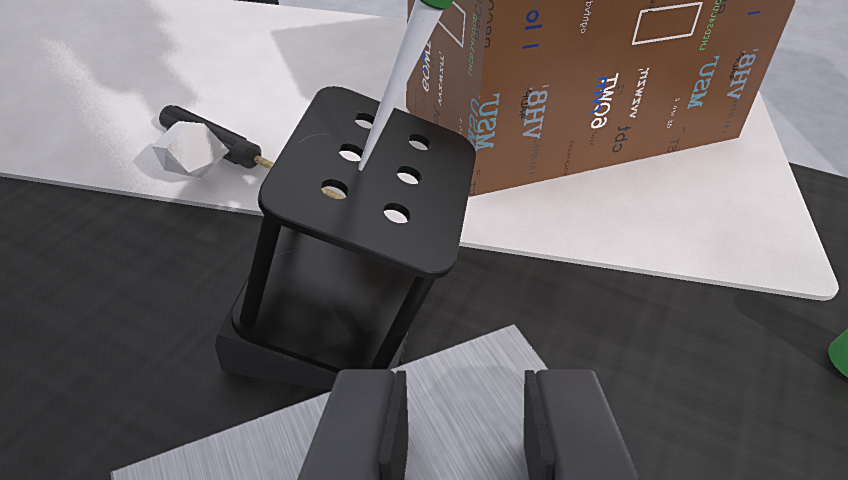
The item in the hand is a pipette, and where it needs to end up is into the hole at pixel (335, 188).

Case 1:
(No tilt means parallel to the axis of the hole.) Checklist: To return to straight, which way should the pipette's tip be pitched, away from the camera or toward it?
The tip should be pitched 2° away from the camera.
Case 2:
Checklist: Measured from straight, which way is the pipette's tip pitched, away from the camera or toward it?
The tip is pitched 2° toward the camera.
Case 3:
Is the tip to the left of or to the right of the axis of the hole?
Right
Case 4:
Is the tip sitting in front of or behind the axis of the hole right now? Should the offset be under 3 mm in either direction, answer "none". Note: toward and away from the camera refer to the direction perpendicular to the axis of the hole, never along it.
Behind
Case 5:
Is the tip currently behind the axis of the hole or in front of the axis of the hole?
Behind
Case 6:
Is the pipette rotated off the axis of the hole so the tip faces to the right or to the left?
Left
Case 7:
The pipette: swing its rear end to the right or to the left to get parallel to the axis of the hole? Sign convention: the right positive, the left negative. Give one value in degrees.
-3
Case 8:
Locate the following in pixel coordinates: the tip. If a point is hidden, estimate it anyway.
(360, 168)
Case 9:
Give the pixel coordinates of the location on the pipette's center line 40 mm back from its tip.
(413, 43)
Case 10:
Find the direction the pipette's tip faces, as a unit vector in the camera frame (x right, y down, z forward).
[-0.38, 0.68, 0.63]
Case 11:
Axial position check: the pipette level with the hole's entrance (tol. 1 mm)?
Yes
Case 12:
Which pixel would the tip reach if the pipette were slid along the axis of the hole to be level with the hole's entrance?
(359, 169)
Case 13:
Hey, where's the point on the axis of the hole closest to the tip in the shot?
(335, 188)
